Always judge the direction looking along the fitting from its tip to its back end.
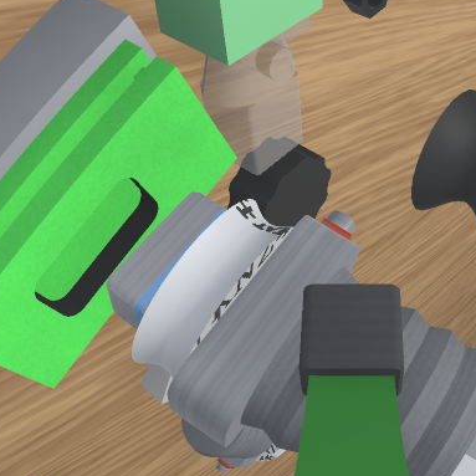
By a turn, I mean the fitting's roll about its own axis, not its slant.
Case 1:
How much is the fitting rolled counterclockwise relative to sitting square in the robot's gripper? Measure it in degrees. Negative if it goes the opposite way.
-2
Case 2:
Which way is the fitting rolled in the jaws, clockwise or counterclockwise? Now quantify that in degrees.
2 deg clockwise
